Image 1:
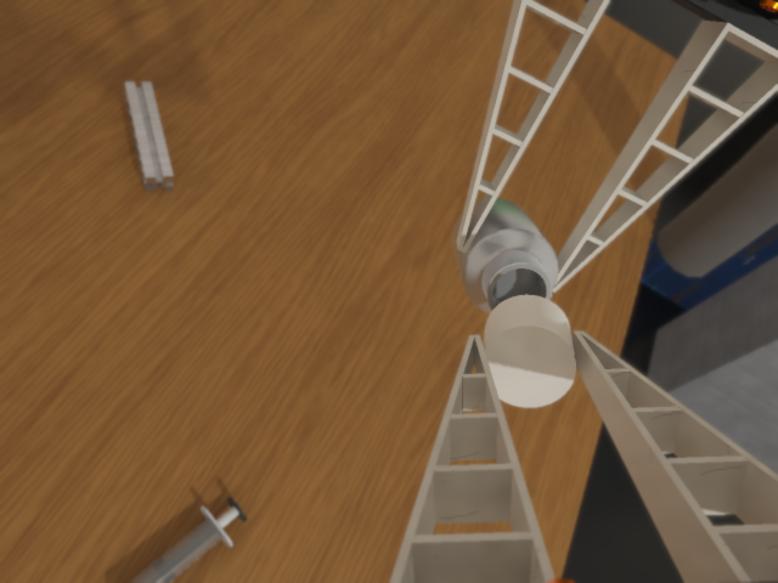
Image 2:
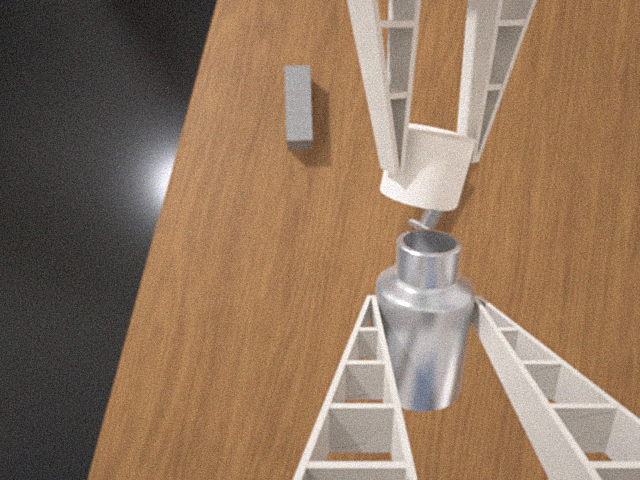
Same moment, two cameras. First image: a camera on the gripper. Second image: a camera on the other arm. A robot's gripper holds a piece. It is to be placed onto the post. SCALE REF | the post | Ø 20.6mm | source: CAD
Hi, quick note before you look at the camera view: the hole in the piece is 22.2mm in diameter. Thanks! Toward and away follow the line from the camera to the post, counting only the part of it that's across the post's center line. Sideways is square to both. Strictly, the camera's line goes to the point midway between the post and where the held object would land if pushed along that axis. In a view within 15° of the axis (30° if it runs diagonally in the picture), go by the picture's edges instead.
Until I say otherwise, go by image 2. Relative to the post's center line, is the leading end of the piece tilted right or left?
Left
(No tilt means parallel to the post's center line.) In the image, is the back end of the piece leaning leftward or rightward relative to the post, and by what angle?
Rightward, 9.0°
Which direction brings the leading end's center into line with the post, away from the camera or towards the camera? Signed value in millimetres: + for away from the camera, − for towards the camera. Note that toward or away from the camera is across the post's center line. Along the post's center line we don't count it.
-5.7
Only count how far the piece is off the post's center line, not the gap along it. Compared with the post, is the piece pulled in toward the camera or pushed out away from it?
Pushed out
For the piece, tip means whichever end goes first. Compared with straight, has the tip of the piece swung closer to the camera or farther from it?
closer
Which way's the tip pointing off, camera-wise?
Toward the camera.
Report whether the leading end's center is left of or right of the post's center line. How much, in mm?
Left, 4.8 mm
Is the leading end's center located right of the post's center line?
No
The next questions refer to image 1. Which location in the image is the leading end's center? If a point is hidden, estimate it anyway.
[526, 332]
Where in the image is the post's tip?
[519, 293]
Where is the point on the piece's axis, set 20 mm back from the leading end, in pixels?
[527, 365]
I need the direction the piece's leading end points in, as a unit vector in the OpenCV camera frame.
[0.19, -0.38, 0.90]
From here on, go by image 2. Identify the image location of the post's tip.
[429, 241]
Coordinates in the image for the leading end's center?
[418, 197]
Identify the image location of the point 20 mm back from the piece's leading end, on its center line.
[433, 135]
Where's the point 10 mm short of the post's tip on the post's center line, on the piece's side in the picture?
[432, 212]
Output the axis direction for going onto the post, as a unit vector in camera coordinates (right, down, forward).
[0.00, 0.91, 0.42]
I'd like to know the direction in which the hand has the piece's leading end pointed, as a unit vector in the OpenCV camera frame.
[-0.18, 0.92, 0.35]
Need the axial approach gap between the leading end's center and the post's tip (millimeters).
12.4 mm
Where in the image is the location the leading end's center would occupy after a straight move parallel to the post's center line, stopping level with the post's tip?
[415, 232]
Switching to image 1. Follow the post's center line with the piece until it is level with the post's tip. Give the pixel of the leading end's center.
[519, 314]
